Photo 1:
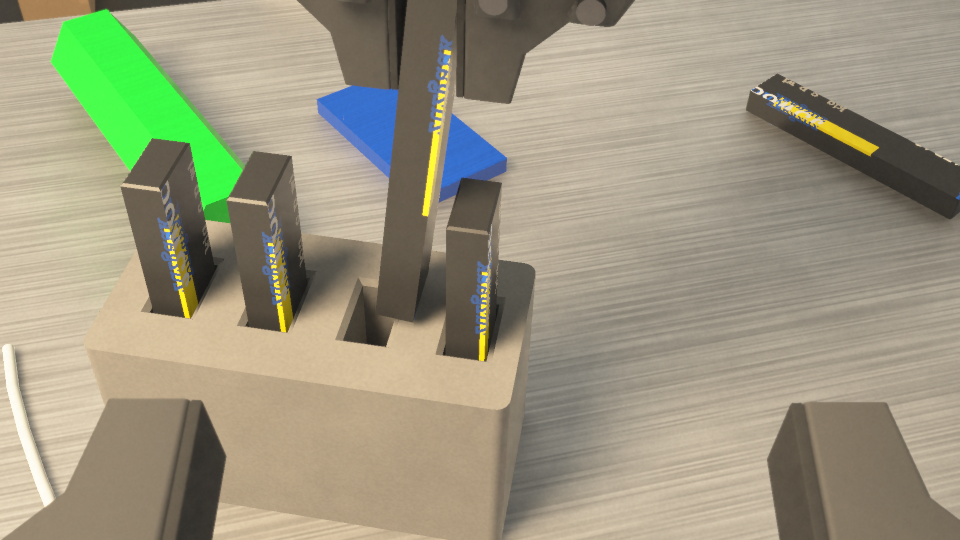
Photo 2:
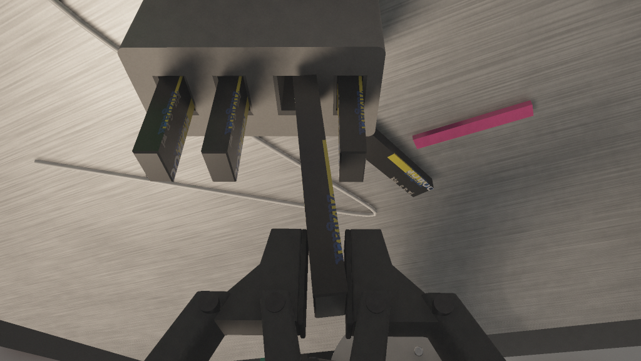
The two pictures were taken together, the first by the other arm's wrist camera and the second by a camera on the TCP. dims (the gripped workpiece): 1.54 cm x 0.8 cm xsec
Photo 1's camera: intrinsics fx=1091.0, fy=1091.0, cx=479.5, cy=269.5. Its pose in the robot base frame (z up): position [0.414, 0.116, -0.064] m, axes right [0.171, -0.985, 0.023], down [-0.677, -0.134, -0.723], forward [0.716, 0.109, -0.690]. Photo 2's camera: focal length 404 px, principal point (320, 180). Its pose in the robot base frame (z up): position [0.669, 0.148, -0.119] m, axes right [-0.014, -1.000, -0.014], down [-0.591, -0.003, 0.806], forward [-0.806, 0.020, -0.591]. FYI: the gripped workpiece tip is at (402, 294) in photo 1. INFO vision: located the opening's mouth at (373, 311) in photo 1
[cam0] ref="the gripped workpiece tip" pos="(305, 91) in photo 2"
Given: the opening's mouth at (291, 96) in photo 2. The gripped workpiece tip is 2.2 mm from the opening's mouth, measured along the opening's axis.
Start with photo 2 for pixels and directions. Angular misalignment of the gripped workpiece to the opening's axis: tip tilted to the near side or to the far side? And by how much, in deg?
1° to the far side
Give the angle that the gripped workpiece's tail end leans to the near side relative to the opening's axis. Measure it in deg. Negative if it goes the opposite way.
+1
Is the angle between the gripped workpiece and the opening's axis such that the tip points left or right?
Left
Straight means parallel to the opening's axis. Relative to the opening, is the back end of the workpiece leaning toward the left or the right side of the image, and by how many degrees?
Toward the right side, 7 degrees
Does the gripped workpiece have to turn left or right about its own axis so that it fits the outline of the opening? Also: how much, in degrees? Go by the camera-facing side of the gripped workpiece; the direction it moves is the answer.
0°
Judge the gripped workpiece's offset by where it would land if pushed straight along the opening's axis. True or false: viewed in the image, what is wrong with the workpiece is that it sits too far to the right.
True
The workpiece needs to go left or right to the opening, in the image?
Left
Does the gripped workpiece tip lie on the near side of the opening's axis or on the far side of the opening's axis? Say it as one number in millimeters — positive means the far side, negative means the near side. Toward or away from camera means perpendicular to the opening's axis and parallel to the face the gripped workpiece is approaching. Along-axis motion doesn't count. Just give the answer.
-4.6
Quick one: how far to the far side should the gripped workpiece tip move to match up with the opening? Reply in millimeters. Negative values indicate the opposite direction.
+4.6
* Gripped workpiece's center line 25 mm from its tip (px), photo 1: (413, 206)
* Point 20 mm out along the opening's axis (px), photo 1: (369, 240)
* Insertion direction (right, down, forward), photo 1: [-0.02, 0.72, 0.69]
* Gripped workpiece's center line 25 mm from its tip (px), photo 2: (311, 145)
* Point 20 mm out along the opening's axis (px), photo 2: (288, 137)
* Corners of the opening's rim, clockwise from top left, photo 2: (276, 78), (303, 78), (305, 112), (281, 112)
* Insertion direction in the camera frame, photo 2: [0.01, -0.81, 0.59]
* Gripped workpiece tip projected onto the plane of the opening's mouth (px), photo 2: (305, 87)
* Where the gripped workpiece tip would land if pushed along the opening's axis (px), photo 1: (402, 301)
